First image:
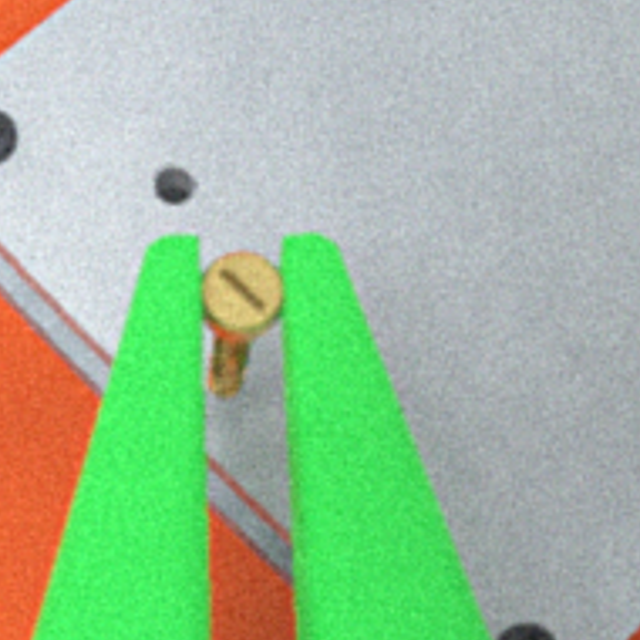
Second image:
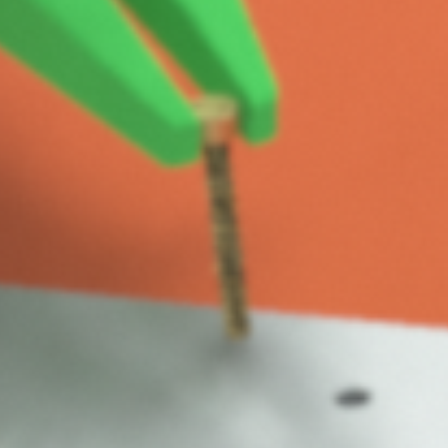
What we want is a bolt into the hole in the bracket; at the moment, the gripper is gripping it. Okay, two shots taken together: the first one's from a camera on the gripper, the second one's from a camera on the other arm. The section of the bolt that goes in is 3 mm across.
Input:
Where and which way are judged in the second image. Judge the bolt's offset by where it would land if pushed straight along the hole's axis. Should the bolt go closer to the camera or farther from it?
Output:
Closer
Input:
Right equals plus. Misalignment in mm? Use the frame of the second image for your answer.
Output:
-11.0 mm
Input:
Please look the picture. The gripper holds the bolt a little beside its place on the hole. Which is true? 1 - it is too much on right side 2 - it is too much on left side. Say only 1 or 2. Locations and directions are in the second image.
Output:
2
